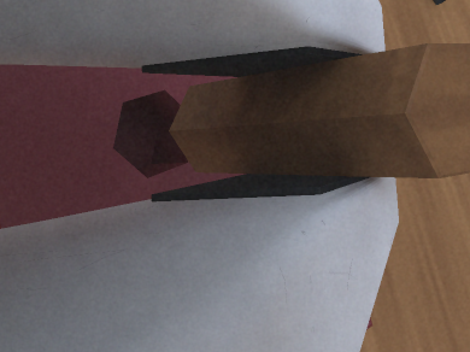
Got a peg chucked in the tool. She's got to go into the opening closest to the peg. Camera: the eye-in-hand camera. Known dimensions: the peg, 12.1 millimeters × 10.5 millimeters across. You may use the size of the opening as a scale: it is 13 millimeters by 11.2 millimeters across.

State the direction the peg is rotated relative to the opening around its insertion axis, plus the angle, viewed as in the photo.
clockwise, 14°

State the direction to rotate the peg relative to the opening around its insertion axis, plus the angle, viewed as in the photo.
counterclockwise, 14°

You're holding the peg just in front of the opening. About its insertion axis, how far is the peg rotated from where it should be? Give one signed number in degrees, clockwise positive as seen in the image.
+14°
